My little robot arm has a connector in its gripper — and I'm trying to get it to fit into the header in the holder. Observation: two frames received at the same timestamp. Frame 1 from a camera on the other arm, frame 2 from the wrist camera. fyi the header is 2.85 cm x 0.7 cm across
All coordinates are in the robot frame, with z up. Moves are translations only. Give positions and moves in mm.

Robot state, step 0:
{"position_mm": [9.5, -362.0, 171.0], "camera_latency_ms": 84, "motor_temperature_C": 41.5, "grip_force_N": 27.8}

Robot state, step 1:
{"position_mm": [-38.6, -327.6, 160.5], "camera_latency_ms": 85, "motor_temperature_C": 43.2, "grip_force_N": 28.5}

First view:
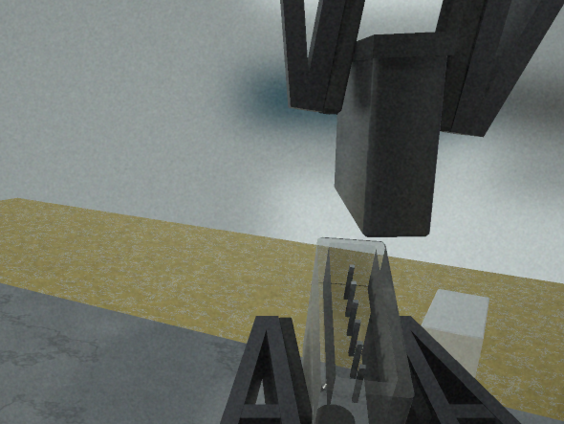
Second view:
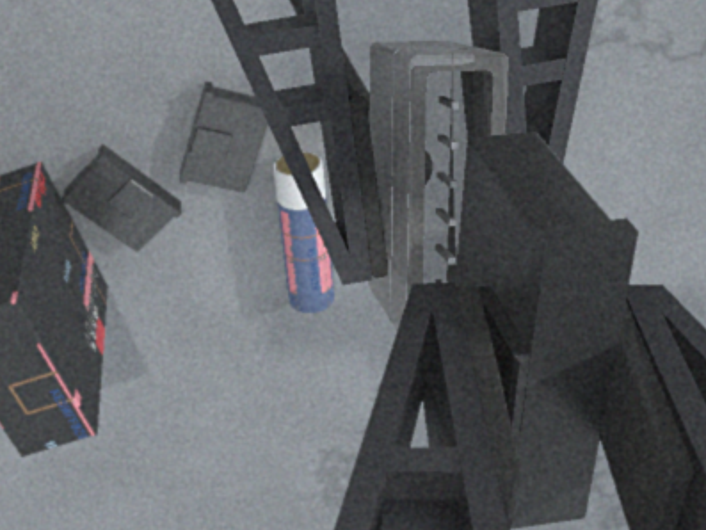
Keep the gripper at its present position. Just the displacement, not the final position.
[0.0, 0.0, 0.0]
